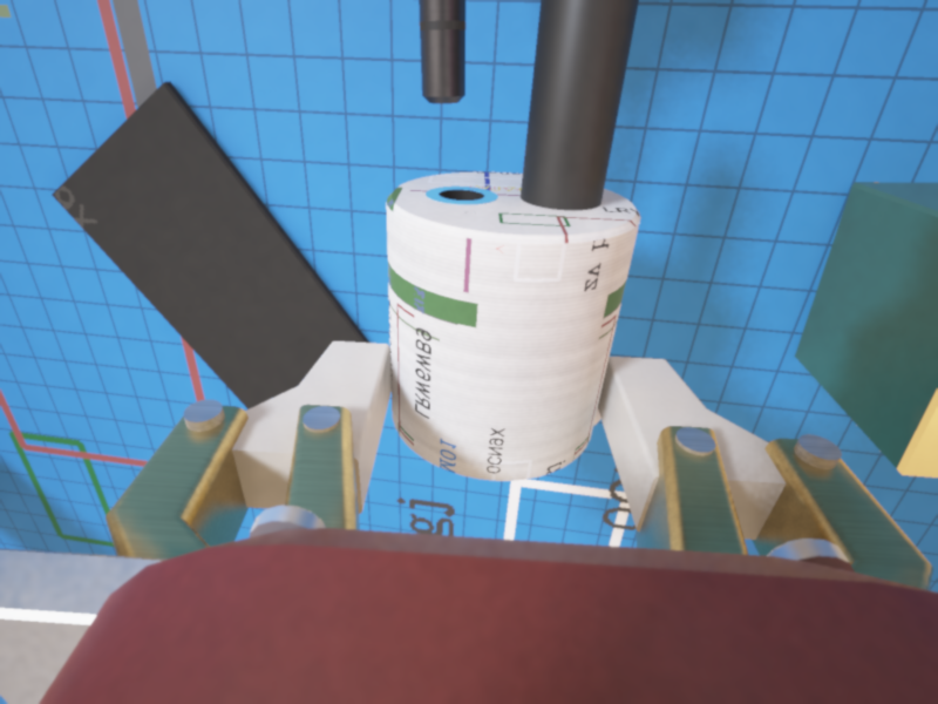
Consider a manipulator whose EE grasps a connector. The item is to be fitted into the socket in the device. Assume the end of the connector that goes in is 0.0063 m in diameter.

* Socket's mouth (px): (461,195)
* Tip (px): (443,102)
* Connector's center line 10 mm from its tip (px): (442,21)
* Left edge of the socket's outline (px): (438,194)
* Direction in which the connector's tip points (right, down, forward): [0.01, 0.86, 0.50]
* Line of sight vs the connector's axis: 85 degrees
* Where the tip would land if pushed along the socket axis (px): (441,183)
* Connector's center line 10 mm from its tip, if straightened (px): (446,21)
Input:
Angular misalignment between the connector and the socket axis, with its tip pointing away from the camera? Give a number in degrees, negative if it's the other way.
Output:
0
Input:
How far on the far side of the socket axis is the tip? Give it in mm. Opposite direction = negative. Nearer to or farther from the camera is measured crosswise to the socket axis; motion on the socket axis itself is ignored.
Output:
6.6
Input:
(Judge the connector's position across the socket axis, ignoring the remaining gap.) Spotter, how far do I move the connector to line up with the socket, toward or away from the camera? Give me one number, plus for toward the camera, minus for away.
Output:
+6.6 mm
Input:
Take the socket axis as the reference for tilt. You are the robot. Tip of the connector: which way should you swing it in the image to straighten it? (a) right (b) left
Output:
b
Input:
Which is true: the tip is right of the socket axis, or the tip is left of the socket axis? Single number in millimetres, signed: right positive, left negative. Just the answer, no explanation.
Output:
-3.1
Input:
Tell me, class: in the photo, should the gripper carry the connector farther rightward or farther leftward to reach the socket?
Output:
It should carry it farther rightward.
